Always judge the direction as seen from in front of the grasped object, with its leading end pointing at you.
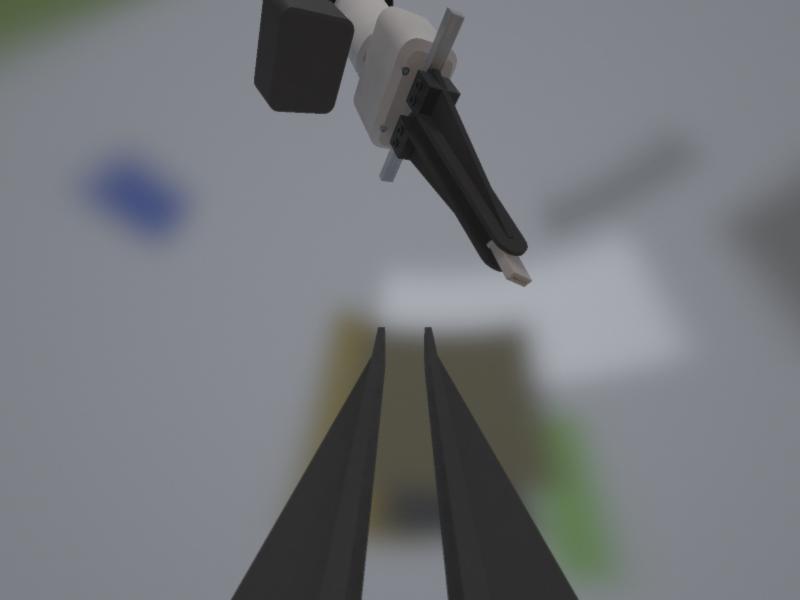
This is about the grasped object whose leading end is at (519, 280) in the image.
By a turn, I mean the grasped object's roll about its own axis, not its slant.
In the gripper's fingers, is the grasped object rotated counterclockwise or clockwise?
Clockwise
